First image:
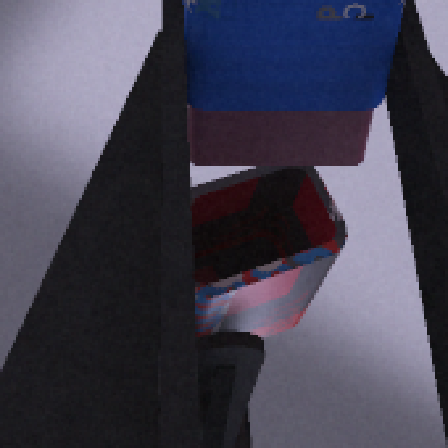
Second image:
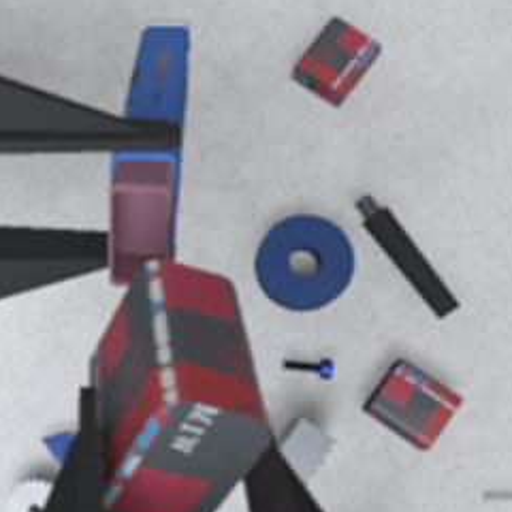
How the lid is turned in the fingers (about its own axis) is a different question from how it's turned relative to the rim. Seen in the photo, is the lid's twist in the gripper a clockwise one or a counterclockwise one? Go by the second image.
It's a clockwise twist.

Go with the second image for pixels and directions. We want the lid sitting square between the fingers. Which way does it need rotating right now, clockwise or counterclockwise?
It needs rotating counterclockwise, by 20°.

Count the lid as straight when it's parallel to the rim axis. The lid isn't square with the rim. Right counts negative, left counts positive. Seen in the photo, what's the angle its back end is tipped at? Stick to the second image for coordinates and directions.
-9°

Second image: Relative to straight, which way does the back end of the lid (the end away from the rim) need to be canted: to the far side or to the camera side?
Camera side

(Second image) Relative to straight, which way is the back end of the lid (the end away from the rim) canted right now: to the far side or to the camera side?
Far side

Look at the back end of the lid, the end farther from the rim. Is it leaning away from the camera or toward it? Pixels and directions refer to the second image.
Away

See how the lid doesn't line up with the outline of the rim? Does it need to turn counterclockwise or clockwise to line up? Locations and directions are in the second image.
counterclockwise

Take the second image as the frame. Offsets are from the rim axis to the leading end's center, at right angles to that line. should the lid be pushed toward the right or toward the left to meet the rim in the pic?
toward the left

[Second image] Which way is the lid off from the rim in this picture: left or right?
right

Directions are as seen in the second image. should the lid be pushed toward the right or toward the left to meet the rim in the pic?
toward the left
